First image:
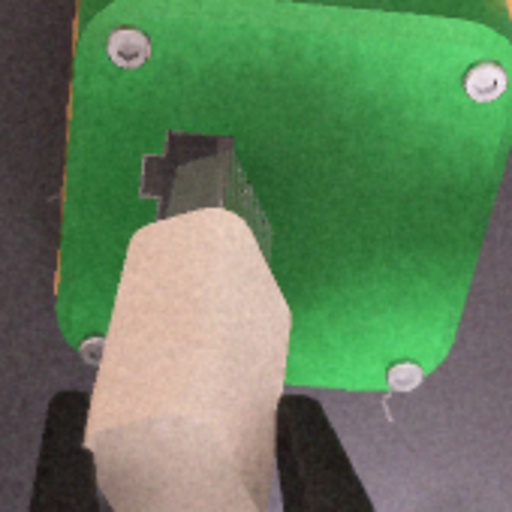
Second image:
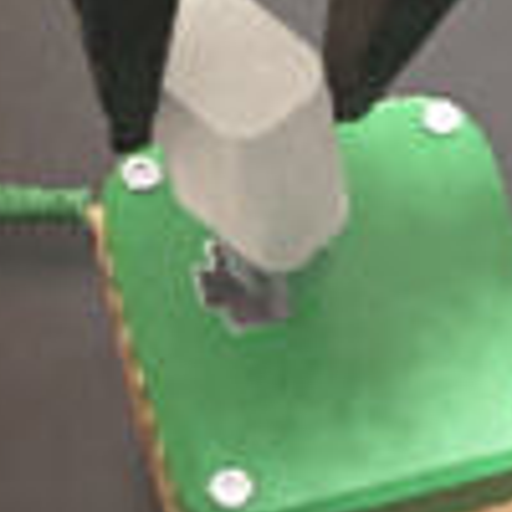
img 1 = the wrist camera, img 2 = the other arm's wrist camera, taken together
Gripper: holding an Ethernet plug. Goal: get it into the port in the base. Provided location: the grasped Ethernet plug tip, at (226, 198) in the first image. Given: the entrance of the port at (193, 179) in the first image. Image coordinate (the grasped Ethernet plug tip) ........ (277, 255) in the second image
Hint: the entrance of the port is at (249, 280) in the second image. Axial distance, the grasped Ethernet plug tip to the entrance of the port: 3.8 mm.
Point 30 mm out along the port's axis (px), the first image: (194, 360)
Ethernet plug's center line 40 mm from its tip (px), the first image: (181, 447)
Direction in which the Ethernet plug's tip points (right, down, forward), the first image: [0.13, -0.69, 0.72]
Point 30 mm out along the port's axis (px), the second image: (249, 159)
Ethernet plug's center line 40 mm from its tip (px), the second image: (232, 86)
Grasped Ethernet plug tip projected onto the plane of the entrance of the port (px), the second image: (276, 269)
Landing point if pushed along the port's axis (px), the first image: (226, 177)
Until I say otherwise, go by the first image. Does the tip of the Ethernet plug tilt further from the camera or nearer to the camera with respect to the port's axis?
Further
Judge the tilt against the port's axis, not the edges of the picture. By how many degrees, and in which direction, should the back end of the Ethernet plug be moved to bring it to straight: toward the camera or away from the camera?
1.6°, away from the camera
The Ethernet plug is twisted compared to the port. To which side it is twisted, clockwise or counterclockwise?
Counterclockwise
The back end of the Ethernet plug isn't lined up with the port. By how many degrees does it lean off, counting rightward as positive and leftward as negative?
-6.8°
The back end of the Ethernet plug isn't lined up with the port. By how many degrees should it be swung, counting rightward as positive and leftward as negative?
+6.8°
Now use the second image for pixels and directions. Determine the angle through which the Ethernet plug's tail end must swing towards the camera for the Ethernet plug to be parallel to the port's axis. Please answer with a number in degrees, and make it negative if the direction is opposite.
-1.2
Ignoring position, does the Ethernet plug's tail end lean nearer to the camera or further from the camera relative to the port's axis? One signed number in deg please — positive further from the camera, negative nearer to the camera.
-1.2
